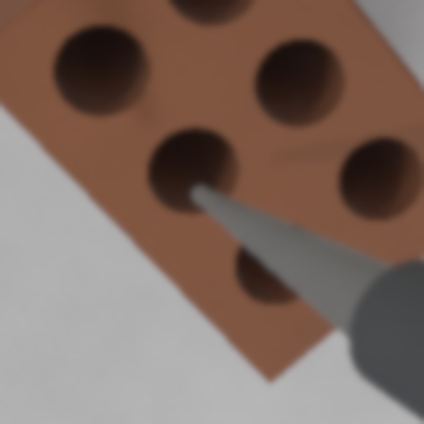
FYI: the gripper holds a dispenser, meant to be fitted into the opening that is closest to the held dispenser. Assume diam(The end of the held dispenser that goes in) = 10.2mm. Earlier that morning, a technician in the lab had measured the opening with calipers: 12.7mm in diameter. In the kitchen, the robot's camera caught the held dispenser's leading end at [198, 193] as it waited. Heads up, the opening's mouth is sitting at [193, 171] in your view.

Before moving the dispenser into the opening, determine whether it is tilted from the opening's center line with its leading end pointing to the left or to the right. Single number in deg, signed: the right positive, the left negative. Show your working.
Leading end at [198, 193]
30 mm back along its center line: [318, 269]
If it were straight, that would be at [234, 285]
The difference has a component of 84.7 px to the right
At about 8.9 px/mm, that's 84.7 / 8.9 = 9.5 mm
Its tail end leans asin(9.5 / 30) = 18° that way, so its leading end points to the left
Answer: -18
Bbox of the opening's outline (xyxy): [146, 127, 239, 214]
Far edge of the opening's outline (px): [209, 211]
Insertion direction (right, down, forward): [-0.25, -0.32, 0.92]
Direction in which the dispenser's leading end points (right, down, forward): [-0.56, -0.27, 0.79]
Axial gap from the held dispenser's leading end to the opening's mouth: 9.9 mm
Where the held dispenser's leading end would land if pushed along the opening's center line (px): [189, 168]
